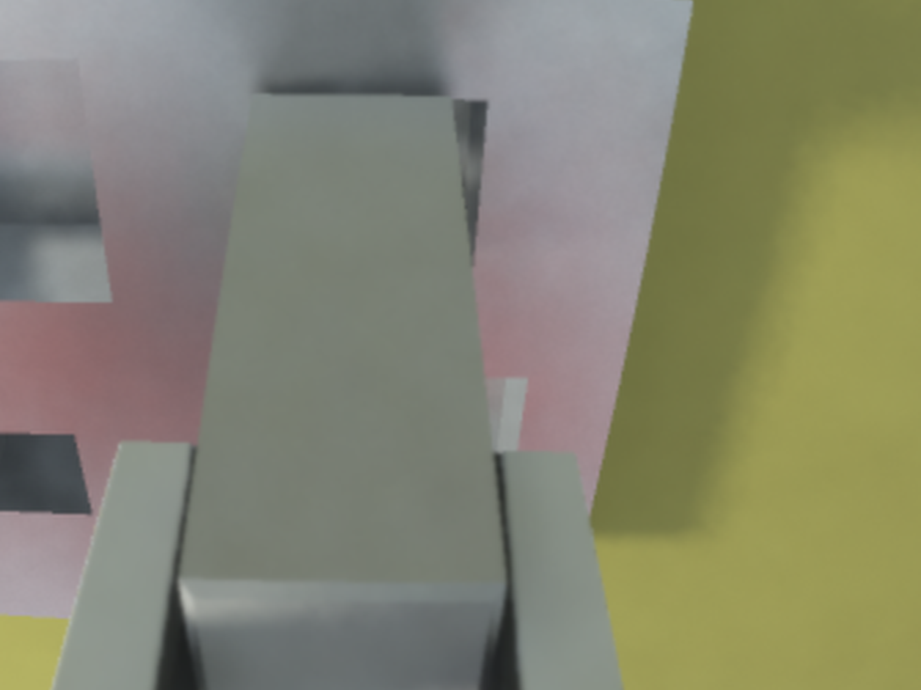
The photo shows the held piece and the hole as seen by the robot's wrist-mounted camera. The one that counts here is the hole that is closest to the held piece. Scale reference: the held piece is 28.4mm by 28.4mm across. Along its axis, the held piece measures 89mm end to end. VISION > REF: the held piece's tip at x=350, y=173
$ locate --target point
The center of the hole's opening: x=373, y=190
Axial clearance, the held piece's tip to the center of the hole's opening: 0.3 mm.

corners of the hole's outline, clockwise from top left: x=264, y=96, x=488, y=100, x=472, y=276, x=271, y=273
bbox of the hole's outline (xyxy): [264, 96, 488, 276]
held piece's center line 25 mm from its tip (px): x=349, y=274
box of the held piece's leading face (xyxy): [261, 97, 441, 245]
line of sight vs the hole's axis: 33.4 degrees
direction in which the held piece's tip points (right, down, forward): [0.00, -0.66, 0.75]
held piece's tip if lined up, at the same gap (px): x=373, y=191
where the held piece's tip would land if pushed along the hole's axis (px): x=351, y=172
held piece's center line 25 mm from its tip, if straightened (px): x=347, y=275

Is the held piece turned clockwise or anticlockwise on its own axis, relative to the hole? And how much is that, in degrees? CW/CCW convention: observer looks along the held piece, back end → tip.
0.0 degrees

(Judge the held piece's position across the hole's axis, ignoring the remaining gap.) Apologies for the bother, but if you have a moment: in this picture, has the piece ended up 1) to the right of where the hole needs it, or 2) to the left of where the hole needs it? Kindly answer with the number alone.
2

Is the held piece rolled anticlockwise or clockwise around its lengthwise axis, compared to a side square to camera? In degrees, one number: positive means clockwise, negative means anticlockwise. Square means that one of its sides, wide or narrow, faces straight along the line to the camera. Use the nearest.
-0.4

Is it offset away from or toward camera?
Toward
